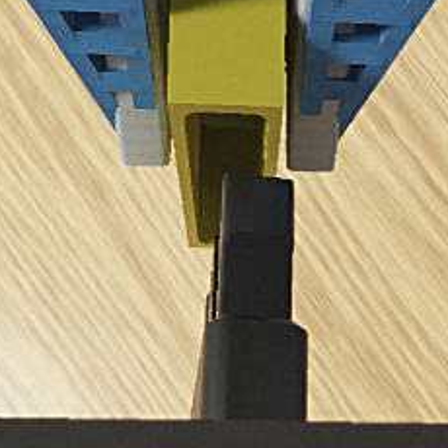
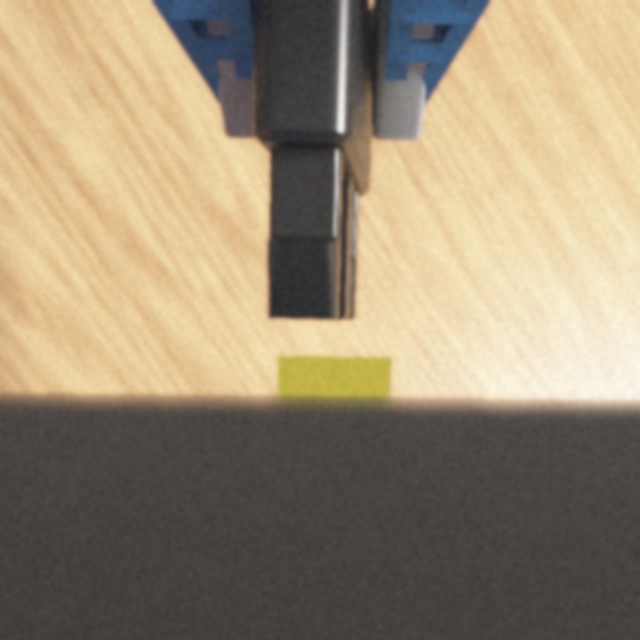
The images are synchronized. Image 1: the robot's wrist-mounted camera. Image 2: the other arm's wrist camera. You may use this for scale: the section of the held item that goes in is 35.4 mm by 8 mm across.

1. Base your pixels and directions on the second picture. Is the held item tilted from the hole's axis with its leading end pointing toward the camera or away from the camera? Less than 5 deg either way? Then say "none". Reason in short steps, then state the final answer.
Leading end at (318, 319)
30 mm back along its center line: (323, 82)
If it were straight, that would be at (320, 97)
The difference has a component of 17.5 px toward the camera
At about 3.55 px/mm, that's 17.5 / 3.55 = 4.9 mm
Its tail end leans asin(4.9 / 30) = 9° that way, so its leading end points away from the camera
So: away
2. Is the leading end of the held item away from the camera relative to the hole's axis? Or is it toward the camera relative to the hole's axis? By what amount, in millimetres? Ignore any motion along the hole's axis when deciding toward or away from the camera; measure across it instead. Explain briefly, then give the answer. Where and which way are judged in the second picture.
The second picture: leading end at (318, 319), hole at (334, 372)
The first picture: leading end at (244, 250), hole at (227, 190)
Let g be the gap along the axis, d the offset away from the second picture's camera, and s the offset to the right in the second picture
s ≈ -2.3 mm
In the second picture it looks 7.1 mm out along the axis: 1.0 g - 0.09 d = 7.1
In the first picture it looks 7.3 mm out along the axis: 0.9 g + 0.43 d + 0.01 s = 7.3
Solving: g = 7.3 mm, d = 1.8 mm
So: 1.8 mm away
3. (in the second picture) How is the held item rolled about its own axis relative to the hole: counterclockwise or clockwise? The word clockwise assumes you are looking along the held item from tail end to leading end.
clockwise
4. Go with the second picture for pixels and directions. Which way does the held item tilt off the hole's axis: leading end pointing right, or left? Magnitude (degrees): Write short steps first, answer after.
Leading end at (318, 319)
30 mm back along its center line: (323, 82)
If it were straight, that would be at (320, 97)
The difference has a component of 3.5 px right
At about 7.6 px/mm, that's 3.5 / 7.6 = 0.5 mm
Its tail end leans asin(0.5 / 30) = 1° that way, so its leading end points left
So: 1 deg left
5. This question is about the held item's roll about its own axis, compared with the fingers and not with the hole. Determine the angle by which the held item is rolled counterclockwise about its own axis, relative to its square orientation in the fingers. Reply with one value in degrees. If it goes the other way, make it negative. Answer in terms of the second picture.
-6
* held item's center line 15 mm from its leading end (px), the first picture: (240, 356)
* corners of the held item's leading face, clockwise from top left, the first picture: (224, 171), (295, 179), (258, 309), (204, 304)
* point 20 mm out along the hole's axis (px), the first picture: (224, 341)
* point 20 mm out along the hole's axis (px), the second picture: (335, 222)
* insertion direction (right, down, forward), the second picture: [-0.01, 1.00, 0.01]
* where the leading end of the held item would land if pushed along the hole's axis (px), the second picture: (317, 373)
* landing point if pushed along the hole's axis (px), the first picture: (245, 196)
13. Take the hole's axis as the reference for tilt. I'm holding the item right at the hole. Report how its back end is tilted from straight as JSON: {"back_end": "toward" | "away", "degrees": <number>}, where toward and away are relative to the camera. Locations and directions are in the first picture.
{"back_end": "toward", "degrees": 9}
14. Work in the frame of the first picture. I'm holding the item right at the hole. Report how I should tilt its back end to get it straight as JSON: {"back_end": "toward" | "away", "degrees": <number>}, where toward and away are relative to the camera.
{"back_end": "away", "degrees": 9}
